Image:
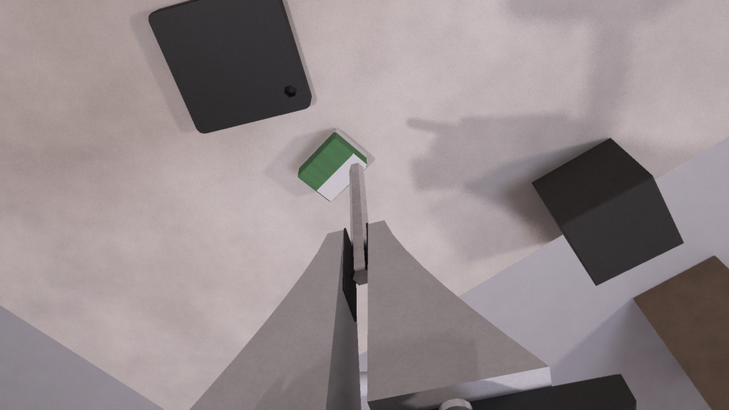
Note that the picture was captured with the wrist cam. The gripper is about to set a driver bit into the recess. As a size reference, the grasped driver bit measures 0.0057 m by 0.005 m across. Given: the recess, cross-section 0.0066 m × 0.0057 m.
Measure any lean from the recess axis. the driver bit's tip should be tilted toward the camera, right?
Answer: yes
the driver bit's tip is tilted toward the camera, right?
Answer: no
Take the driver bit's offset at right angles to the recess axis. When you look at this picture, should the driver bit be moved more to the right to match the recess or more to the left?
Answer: left
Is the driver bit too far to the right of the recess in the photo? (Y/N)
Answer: Y
